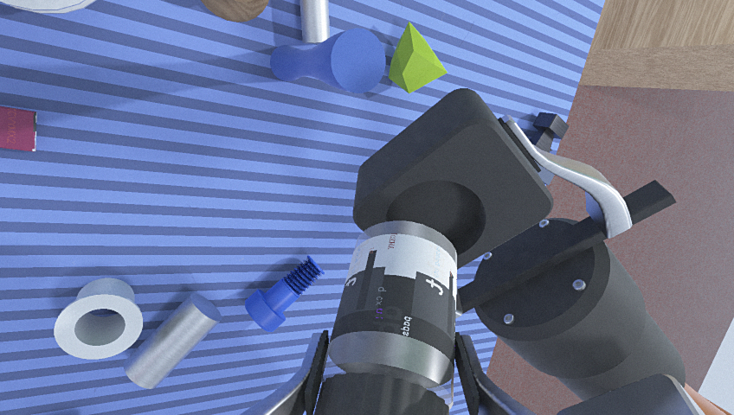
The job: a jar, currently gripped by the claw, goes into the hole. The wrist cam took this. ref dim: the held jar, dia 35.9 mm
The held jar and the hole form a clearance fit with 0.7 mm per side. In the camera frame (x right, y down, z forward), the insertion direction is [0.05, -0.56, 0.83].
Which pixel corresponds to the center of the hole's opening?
(434,223)

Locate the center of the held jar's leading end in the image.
(405,251)

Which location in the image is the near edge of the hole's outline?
(431,180)

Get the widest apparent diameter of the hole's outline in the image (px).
101 px

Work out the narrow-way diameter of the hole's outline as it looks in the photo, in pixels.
80 px

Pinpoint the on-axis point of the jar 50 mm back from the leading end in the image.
(384,397)

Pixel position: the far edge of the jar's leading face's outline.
(410,278)

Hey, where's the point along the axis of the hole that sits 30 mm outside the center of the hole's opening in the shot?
(444,280)

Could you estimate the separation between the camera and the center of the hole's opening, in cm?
14.7 cm

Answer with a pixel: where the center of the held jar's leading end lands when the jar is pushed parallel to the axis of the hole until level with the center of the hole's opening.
(404,231)

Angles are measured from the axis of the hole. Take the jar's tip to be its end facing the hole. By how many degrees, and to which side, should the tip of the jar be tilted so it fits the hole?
9.6° to the left

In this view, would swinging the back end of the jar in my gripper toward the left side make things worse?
Yes

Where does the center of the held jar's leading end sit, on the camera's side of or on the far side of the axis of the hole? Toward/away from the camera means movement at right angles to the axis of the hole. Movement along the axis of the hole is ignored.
Far side

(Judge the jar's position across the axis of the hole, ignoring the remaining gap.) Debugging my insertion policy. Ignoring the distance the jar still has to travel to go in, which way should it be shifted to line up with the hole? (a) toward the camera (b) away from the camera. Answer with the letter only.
a

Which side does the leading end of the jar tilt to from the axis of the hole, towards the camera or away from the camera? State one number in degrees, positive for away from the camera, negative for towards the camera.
-9.7

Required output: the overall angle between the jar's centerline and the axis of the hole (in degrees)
13.6 degrees
